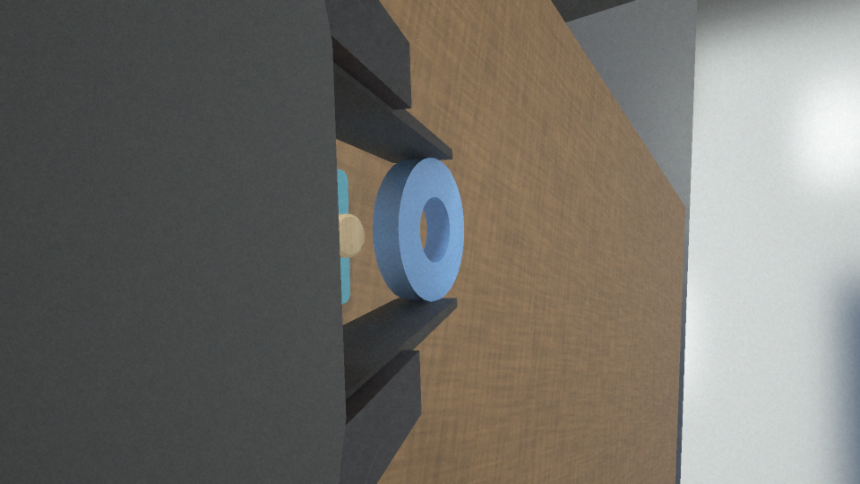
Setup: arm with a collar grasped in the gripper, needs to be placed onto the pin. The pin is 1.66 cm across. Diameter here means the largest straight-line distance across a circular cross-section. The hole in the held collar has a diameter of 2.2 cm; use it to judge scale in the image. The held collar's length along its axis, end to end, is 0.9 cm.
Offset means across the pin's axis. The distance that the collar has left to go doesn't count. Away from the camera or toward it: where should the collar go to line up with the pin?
Toward it
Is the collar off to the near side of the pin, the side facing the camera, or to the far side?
far
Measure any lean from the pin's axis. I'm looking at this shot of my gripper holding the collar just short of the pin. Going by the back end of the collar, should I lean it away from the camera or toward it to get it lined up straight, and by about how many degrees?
Toward the camera, 11°
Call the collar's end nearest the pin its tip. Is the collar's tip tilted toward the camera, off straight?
Yes.
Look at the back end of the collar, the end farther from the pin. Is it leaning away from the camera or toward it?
Away
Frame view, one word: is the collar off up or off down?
up
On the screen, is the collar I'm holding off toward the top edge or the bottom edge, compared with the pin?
top
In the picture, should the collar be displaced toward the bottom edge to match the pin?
Yes
